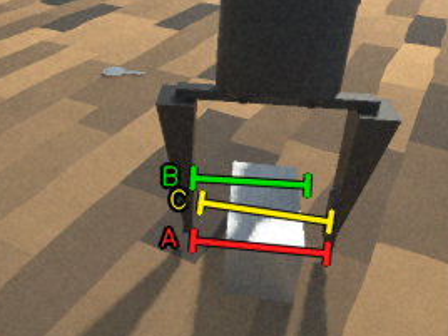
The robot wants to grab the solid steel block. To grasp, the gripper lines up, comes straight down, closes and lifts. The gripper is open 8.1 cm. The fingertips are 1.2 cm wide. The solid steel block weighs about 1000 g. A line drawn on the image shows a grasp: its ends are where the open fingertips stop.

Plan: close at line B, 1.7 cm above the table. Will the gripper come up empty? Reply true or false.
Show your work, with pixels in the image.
Open fingertips: [193, 178] and [307, 185]
Way in: clear.
Between the pads: nothing. They close 0.5 cm to the side of it.
Answer: true
